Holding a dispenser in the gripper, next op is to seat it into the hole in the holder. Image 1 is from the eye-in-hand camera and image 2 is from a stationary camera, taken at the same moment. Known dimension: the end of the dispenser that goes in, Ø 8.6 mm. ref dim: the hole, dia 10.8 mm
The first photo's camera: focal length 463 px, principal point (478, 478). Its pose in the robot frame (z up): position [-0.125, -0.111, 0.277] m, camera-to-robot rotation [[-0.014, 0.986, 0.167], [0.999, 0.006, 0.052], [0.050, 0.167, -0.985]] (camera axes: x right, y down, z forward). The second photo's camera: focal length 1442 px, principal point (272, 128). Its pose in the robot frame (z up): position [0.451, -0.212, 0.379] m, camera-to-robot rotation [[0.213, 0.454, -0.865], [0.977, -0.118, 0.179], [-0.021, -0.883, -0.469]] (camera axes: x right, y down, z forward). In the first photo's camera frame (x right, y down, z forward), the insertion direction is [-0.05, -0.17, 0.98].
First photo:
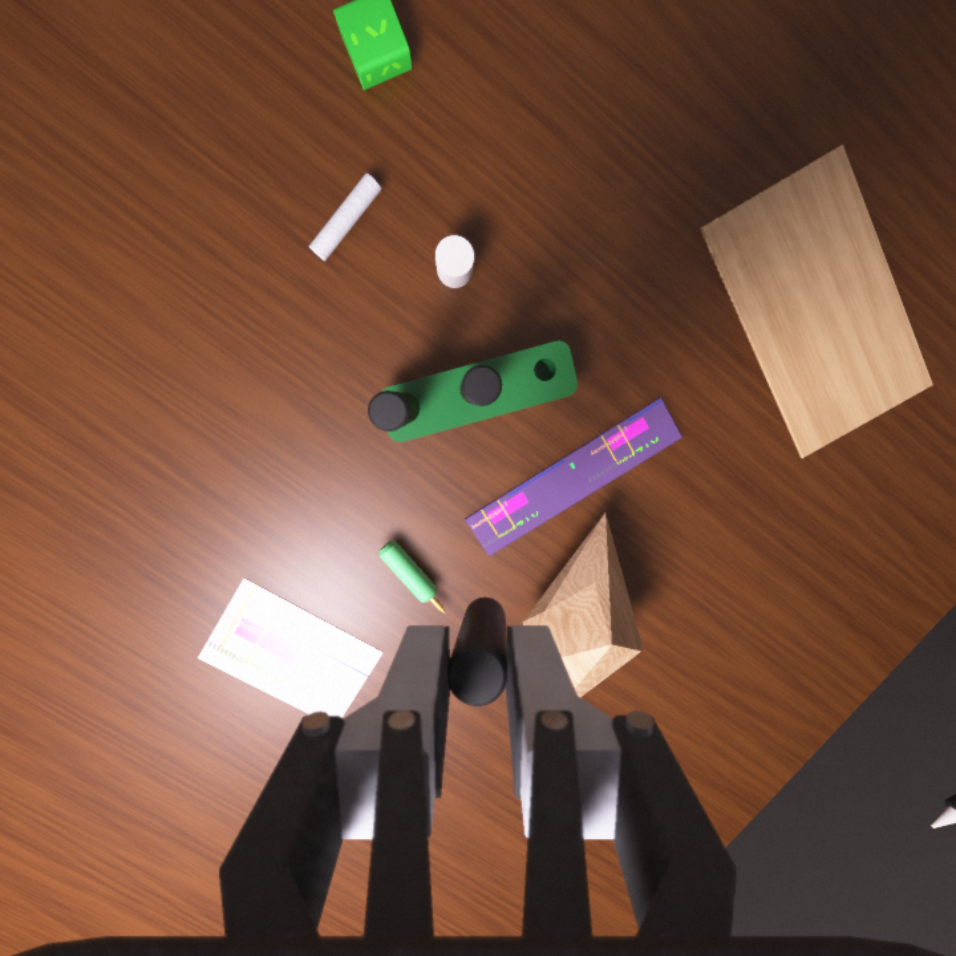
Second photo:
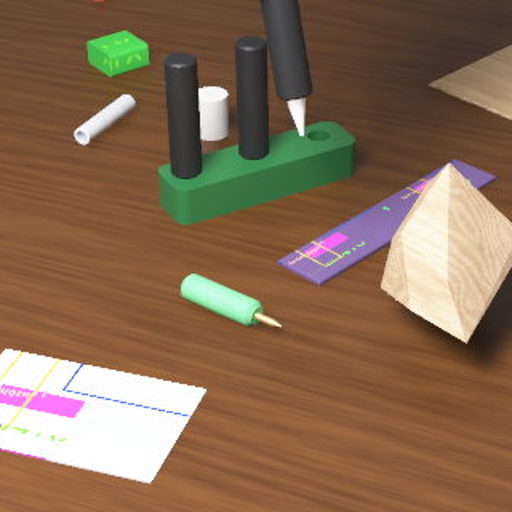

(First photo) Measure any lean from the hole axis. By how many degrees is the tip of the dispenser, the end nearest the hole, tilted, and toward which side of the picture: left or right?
6° to the right
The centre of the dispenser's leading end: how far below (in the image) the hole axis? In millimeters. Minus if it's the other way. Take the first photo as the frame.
+95.0
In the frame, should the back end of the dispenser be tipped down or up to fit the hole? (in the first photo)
down
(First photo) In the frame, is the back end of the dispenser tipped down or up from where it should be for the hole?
up
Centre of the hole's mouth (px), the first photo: (545, 369)
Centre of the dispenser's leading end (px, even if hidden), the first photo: (486, 606)
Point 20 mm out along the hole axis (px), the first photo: (553, 366)
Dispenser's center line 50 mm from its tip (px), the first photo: (481, 645)
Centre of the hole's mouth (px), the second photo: (318, 135)
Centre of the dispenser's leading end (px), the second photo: (302, 135)
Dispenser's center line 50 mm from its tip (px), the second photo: (281, 14)
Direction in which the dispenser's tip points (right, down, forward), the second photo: [0.17, 0.94, 0.28]
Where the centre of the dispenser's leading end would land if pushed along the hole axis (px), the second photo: (303, 249)
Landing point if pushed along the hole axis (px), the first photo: (479, 560)
